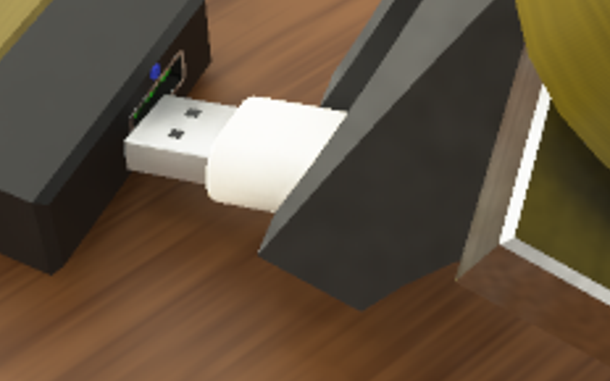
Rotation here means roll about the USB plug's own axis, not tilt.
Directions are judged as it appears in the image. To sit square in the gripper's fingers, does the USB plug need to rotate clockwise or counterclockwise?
counterclockwise
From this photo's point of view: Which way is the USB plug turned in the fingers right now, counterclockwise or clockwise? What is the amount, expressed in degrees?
clockwise, 18°
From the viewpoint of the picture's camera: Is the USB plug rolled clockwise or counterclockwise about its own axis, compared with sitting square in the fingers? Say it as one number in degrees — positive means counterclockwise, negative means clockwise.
-18
